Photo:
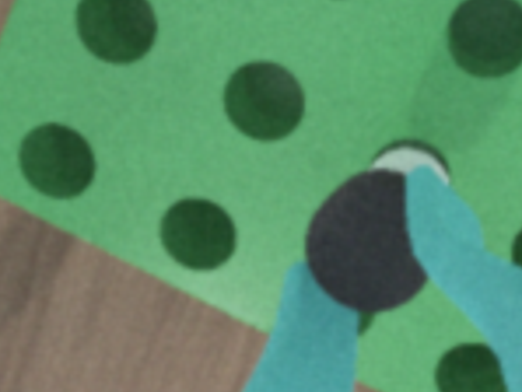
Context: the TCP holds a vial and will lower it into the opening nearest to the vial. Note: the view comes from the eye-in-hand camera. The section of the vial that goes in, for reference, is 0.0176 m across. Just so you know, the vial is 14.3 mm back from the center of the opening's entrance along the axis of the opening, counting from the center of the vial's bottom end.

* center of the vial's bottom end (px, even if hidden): (407,190)
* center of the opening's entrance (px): (409,178)
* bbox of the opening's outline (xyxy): [368, 138, 450, 216]
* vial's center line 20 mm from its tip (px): (392,213)
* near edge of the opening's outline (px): (419,139)
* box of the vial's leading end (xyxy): [369, 152, 445, 227]
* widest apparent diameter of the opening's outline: 83 px
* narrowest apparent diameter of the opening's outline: 78 px
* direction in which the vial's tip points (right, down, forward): [0.15, -0.16, 0.98]
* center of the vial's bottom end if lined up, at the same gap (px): (403,200)
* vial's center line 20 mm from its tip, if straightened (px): (398,225)
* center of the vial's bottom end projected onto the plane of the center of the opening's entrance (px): (412,168)

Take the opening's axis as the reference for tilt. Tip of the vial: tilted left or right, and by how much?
Right by 5°

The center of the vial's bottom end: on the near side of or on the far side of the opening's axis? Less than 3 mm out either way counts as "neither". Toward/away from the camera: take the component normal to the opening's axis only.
neither

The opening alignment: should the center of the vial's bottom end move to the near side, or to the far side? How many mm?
2.3 mm to the far side

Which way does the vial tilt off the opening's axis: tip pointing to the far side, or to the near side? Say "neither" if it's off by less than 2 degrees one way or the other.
far side

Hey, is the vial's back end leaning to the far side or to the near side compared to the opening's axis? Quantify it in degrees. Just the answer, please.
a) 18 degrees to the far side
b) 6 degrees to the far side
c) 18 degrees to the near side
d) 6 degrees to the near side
d
